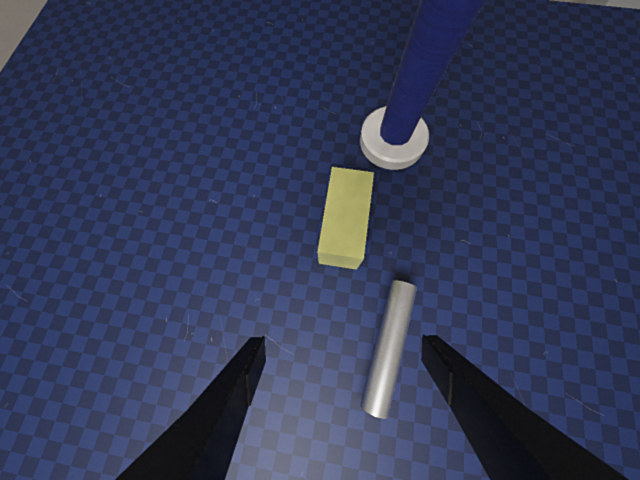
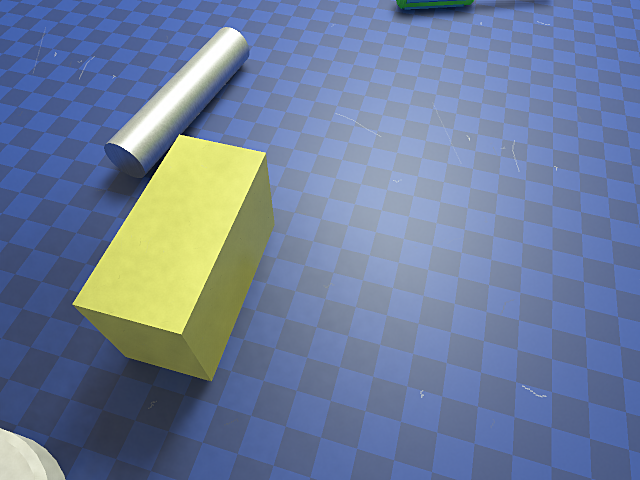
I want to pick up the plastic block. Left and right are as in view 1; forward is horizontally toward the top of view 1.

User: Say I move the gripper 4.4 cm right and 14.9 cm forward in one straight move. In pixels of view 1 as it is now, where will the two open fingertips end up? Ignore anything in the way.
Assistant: [337, 129] and [460, 126]

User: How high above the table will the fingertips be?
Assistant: 15.3 cm

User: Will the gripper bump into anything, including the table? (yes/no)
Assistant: no

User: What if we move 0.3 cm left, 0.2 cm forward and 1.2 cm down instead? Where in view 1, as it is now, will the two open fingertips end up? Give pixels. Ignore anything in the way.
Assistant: [266, 342] and [409, 340]

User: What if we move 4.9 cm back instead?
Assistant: [260, 449] and [431, 449]
